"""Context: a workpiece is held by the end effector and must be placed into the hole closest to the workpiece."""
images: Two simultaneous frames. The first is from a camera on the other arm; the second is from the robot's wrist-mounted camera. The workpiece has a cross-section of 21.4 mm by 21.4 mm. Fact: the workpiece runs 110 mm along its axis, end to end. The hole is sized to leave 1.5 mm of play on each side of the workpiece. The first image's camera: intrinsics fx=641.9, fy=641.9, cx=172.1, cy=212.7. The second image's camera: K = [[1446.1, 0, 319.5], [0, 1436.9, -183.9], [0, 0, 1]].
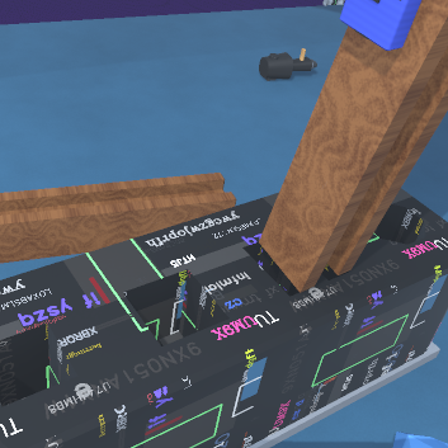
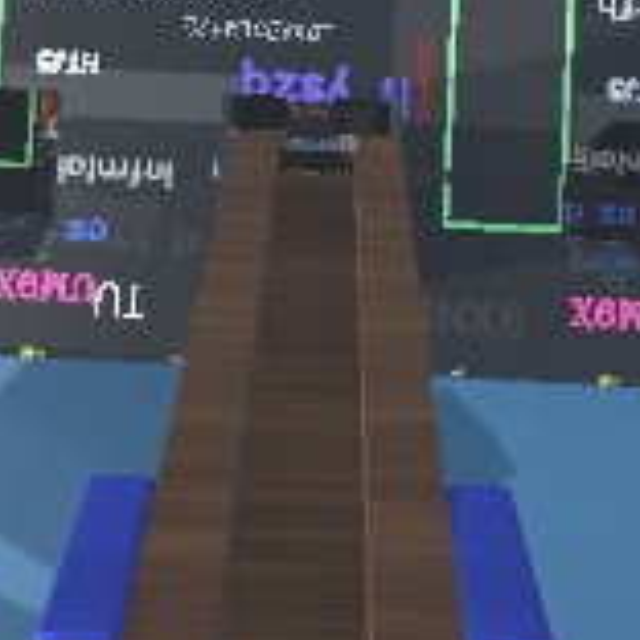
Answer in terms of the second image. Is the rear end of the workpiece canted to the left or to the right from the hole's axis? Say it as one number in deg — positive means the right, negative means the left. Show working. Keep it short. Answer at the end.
Tip at (316, 207)
50 mm back along its center line: (307, 395)
If it were straight, that would be at (317, 310)
The difference has a component of 9.4 px to the left
At about 10.23 px/mm, that's 9.4 / 10.23 = 0.9 mm
Its rear end leans asin(0.9 / 50) = 1° that way, so its tip points to the right
Answer: -1

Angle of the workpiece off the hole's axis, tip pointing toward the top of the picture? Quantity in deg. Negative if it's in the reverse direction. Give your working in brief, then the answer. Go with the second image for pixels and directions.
Tip at (316, 207)
50 mm back along its center line: (307, 395)
If it were straight, that would be at (317, 310)
The difference has a component of 87.7 px toward the bottom of the picture
At about 10.4 px/mm, that's 87.7 / 10.4 = 8.4 mm
Its rear end leans asin(8.4 / 50) = 10° that way, so its tip points toward the top of the picture
Answer: 10

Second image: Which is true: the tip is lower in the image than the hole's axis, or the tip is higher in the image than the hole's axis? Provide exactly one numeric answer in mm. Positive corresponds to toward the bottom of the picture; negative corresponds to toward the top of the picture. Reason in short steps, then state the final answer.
Tip at (316, 207), hole at (308, 188)
Gap along the axis ≈ 2.1 mm
Pushed straight in, it lands at (316, 204)
Its miss has a component of 16.6 px toward the bottom of the picture
Scale that way ≈ 7.55 px/mm
Offset = 16.6 / 7.55 = 2.2 mm
Answer: 2.2

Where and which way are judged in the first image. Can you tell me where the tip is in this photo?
(303, 257)

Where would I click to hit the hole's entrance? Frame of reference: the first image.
(295, 259)

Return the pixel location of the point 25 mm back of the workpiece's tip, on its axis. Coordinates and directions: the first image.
(331, 204)

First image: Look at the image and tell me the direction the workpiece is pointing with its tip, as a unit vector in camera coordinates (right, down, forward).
[-0.17, 0.67, 0.72]

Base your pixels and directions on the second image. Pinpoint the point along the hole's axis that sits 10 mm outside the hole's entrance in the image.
(307, 202)

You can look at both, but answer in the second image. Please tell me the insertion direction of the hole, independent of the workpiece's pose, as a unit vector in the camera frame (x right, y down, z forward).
[0.00, 0.07, 1.00]

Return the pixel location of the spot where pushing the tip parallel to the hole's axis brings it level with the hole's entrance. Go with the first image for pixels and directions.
(302, 262)
